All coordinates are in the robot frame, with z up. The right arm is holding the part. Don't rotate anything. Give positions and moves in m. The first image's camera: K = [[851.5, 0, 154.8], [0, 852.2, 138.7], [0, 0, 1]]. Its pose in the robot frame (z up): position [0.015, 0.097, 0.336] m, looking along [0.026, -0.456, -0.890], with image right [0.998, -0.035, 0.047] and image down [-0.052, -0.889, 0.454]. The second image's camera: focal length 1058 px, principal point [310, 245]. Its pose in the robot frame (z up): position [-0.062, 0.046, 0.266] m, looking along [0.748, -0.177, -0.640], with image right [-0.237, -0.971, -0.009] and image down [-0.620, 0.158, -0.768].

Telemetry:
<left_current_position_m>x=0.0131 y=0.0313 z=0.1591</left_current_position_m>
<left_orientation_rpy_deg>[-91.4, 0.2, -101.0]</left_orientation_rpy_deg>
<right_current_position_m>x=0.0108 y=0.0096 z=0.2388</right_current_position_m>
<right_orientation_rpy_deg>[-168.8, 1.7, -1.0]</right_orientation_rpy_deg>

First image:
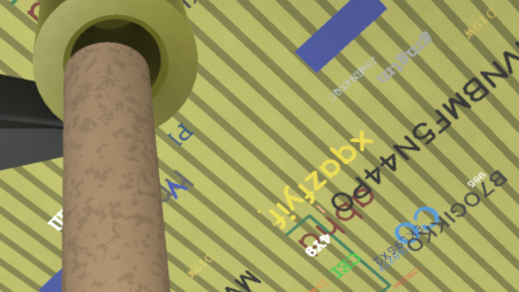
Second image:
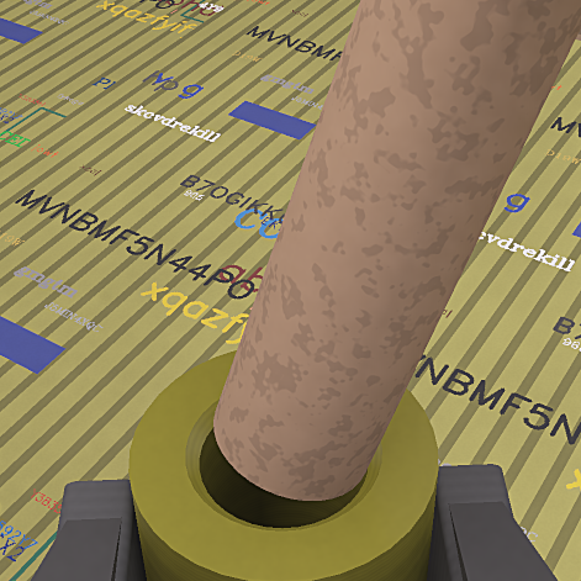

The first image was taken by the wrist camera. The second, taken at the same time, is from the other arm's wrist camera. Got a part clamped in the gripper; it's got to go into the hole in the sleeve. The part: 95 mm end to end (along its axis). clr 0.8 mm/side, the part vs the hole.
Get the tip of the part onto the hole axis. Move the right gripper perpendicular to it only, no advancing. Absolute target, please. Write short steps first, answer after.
Now at x=0.0108 y=0.0096 z=0.2388
Move by x=0.0020 y=-0.0001 z=-0.0001
x: 0.0108 + 0.0020 = 0.0128
y: 0.0096 - 0.0001 = 0.0095
z: 0.2388 - 0.0001 = 0.2387
So: x=0.0128 y=0.0095 z=0.2387

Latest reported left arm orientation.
[-91.4, 0.2, -101.0]
